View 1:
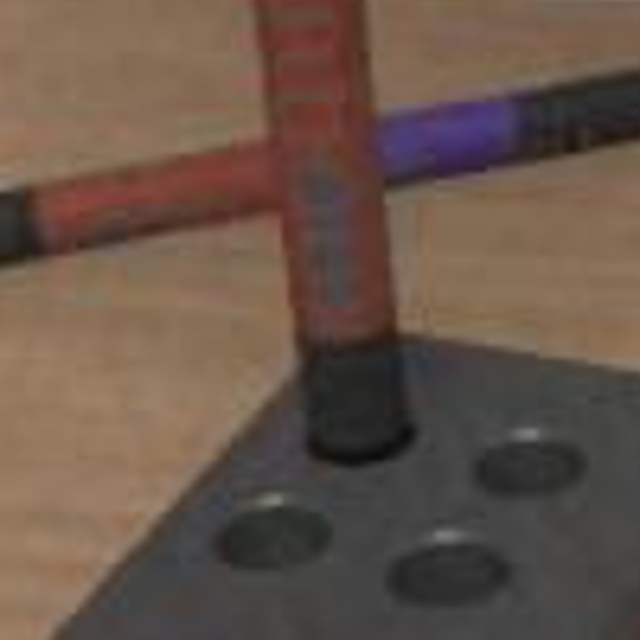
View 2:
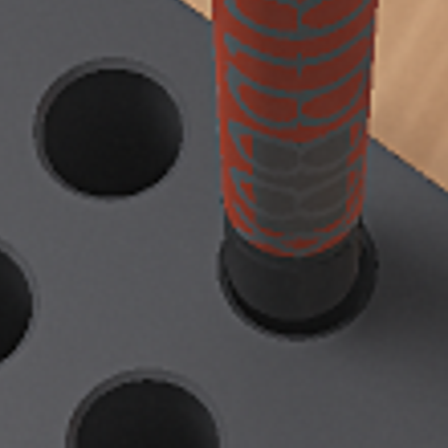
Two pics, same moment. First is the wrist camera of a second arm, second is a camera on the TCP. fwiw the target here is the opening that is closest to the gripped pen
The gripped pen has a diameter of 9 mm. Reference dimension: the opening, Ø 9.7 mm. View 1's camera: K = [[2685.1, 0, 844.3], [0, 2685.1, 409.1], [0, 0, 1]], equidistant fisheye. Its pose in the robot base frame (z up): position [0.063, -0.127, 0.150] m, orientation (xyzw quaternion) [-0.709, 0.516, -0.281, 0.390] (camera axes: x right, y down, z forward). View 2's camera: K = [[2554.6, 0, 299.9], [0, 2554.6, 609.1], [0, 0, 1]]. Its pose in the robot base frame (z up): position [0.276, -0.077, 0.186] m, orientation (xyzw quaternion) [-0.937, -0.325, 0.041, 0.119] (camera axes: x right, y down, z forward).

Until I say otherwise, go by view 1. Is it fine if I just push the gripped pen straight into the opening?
Yes. It's lined up and straight, so guide it straight in.
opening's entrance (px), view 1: [359, 431]
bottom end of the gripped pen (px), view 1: [358, 432]
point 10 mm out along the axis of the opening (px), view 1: [348, 333]
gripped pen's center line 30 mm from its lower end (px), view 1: [322, 123]
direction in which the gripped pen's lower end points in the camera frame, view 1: [0.01, 0.85, 0.53]
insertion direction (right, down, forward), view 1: [0.00, 0.84, 0.54]
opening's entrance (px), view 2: [297, 266]
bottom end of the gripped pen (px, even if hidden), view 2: [292, 263]
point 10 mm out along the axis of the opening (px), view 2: [297, 206]
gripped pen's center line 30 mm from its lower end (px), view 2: [294, 58]
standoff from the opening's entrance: 0.2 mm
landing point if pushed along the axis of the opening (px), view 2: [292, 264]
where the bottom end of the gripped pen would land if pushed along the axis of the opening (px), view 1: [359, 434]
